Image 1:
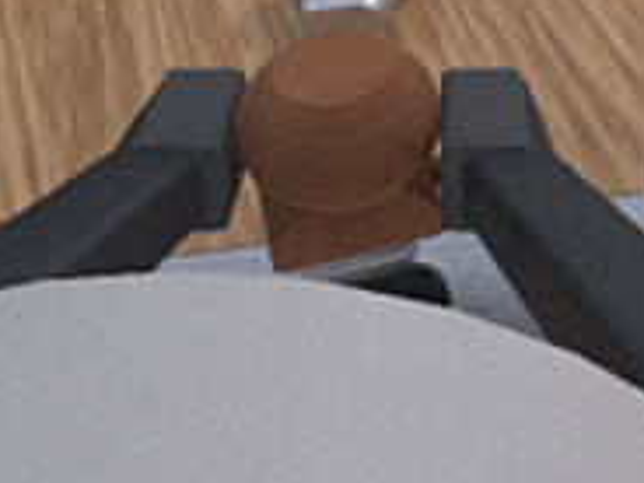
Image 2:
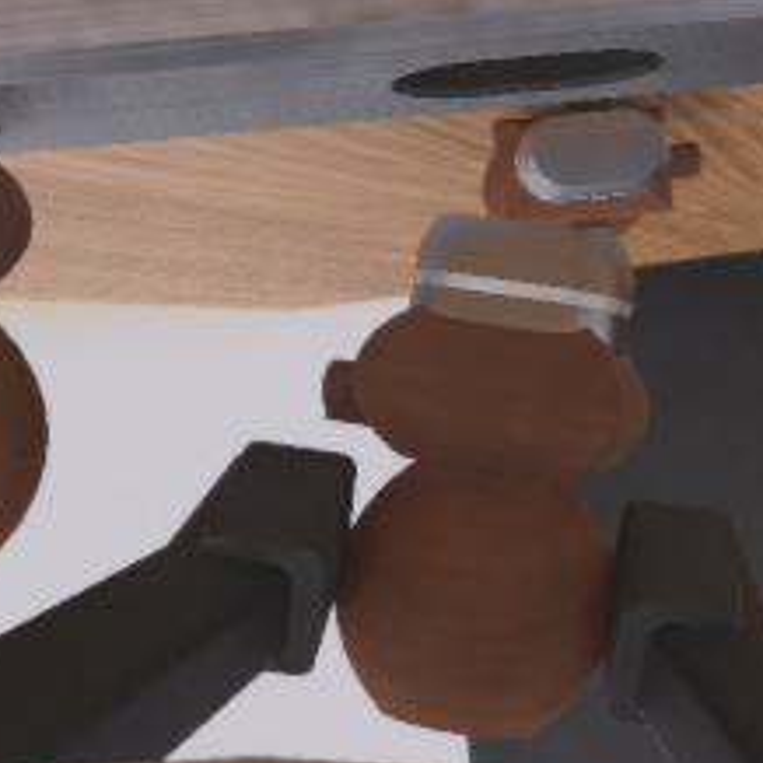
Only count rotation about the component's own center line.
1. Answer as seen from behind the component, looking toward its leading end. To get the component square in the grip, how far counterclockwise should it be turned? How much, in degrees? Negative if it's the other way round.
-15
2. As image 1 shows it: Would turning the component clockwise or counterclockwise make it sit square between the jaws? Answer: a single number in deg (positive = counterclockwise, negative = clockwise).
-15
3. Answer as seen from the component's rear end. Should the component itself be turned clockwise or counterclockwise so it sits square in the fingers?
clockwise
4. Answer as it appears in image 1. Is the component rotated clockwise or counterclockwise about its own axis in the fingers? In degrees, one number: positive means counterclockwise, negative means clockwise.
15
